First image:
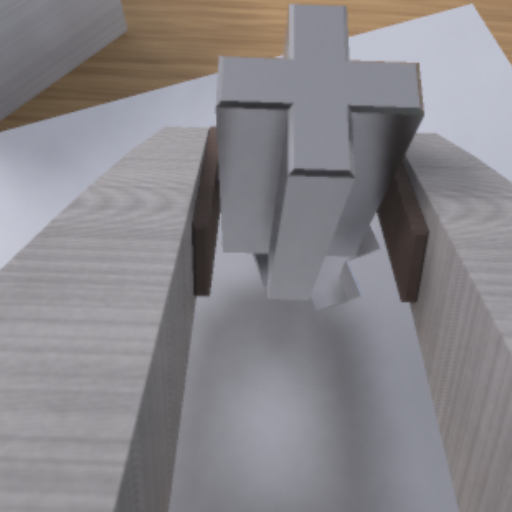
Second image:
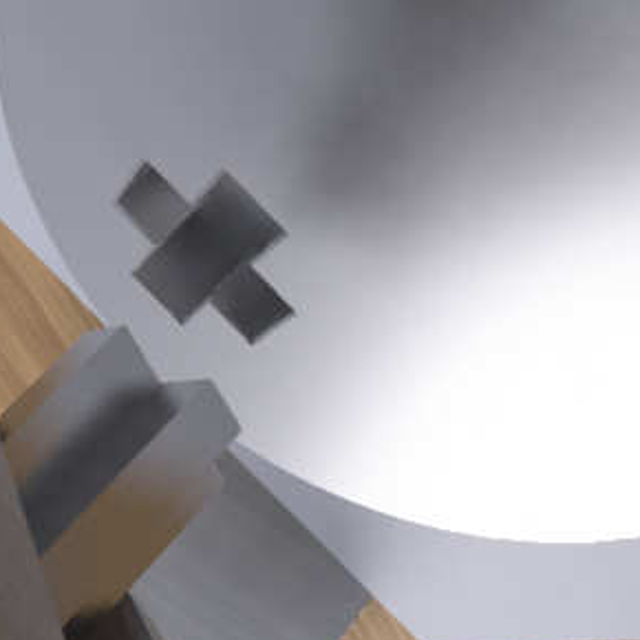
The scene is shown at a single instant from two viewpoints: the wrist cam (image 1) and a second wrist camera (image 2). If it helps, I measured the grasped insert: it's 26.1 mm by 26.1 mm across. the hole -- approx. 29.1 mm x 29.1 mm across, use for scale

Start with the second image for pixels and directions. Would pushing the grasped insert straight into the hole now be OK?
No. Twist the grasped insert 20° counterclockwise, as seen from its back end. Shift the grasped insert 10 mm left and 3 mm away from the camera. Then slide it straight in.

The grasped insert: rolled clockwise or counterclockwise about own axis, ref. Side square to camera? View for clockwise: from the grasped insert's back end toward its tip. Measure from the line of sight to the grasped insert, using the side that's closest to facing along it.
Clockwise
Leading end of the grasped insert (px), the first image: [288, 236]
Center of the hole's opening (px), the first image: [316, 245]
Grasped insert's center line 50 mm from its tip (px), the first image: [315, 106]
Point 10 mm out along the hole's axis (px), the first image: [320, 229]
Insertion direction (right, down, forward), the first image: [0.00, 0.46, 0.89]
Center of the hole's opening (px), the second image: [200, 255]
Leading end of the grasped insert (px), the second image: [158, 405]
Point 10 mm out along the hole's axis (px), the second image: [156, 299]
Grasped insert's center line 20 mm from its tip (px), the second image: [60, 507]
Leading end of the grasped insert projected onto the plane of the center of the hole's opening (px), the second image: [264, 293]
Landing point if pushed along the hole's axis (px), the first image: [282, 273]
